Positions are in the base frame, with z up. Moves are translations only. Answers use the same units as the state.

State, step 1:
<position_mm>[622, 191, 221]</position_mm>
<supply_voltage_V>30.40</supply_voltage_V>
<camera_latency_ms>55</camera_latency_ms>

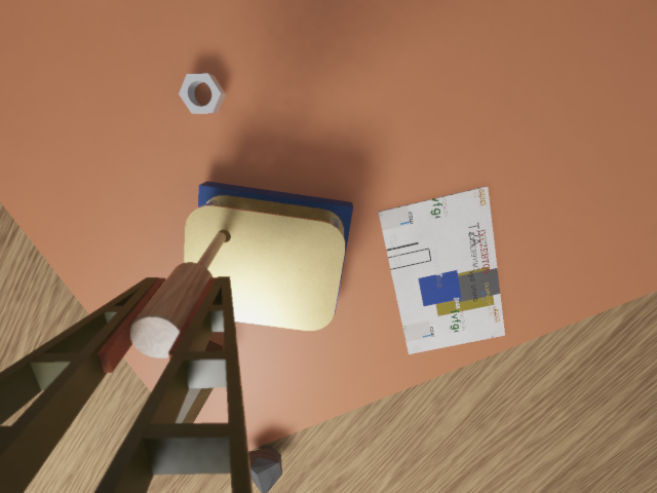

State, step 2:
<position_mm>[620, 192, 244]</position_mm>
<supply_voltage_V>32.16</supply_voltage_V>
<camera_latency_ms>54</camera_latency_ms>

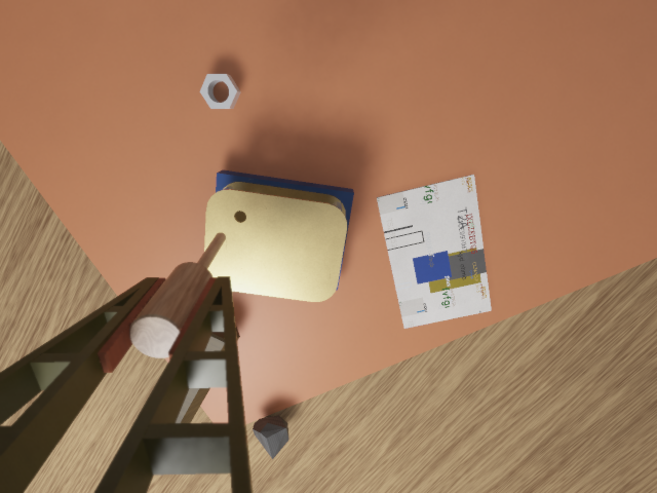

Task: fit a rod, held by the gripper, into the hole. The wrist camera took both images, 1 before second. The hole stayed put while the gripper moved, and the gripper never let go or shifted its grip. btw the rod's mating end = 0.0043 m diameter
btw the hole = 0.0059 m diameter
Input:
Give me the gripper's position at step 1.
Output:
[622, 191, 221]
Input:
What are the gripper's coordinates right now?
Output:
[620, 192, 244]
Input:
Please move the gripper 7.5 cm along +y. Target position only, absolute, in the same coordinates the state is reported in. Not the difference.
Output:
[620, 267, 244]
